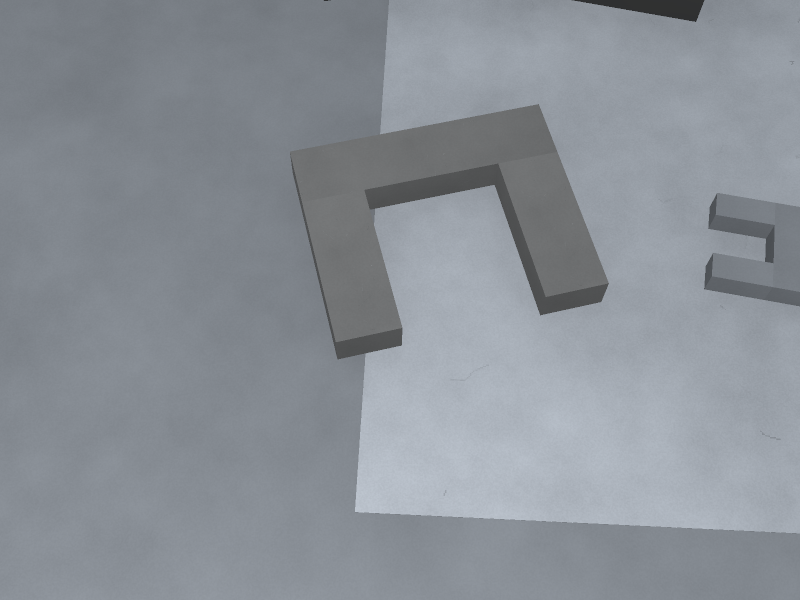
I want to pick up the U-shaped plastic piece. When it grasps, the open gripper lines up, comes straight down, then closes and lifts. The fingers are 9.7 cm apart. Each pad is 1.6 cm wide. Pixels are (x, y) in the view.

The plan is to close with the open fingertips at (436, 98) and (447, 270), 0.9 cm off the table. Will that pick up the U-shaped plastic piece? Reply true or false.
true
